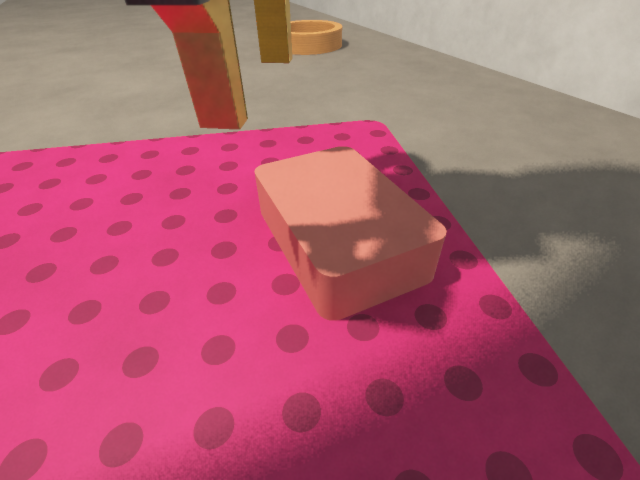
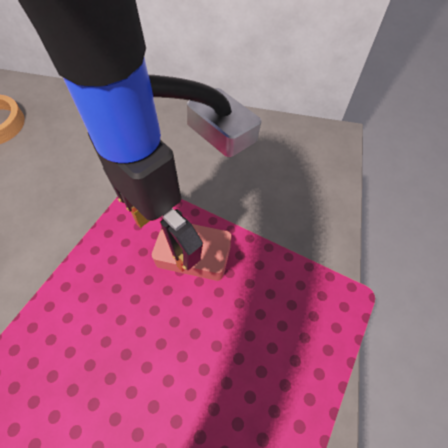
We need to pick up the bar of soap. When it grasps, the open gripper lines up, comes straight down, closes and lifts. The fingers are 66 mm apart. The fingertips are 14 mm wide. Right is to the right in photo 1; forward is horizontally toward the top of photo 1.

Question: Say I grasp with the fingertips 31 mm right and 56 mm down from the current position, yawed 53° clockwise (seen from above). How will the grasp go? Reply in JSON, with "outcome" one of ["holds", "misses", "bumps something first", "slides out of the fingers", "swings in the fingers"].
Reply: {"outcome": "holds"}
